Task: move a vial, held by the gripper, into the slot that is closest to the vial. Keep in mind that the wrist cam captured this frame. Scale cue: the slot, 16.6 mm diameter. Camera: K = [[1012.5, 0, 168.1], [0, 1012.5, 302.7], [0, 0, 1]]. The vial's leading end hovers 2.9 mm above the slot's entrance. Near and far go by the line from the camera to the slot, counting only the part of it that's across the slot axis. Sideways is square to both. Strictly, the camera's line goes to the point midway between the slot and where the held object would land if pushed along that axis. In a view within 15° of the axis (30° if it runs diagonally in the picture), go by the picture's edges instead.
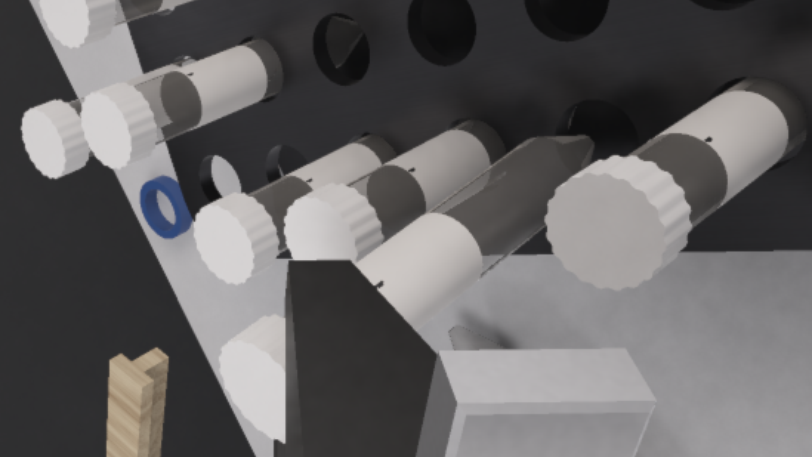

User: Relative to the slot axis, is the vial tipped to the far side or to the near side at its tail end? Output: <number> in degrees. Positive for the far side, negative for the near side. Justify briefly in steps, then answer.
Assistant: If it were straight, the vial would be seen about 34° from end-on
It's seen about 39° from end-on
Its tail end leans 39 - 34 = 5° to the far side, so its tip points to the near side
Answer: 5
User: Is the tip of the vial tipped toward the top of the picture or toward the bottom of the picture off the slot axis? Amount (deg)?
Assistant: 4° up
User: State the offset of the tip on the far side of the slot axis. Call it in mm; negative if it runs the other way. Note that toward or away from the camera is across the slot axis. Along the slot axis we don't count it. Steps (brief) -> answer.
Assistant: Tip at [585, 144], slot at [595, 142]
Gap along the axis ≈ 2.9 mm
Pushed straight in, it lands at [593, 139]
Its miss has a component of 0.6 px to the far side
Scale that way ≈ 4.84 px/mm
Offset = 0.6 / 4.84 = 0.1 mm
Answer: 0.1
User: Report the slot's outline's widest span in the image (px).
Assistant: 89
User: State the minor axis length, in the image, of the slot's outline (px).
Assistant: 79
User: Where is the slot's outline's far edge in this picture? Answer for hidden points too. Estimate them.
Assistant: [563, 162]
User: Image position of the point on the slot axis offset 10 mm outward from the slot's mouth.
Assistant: [567, 159]
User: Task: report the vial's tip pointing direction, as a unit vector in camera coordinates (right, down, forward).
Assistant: [0.73, -0.49, 0.48]
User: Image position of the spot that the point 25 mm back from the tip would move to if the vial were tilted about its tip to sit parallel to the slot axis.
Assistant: [510, 190]
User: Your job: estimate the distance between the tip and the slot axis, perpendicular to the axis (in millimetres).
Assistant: 0.8
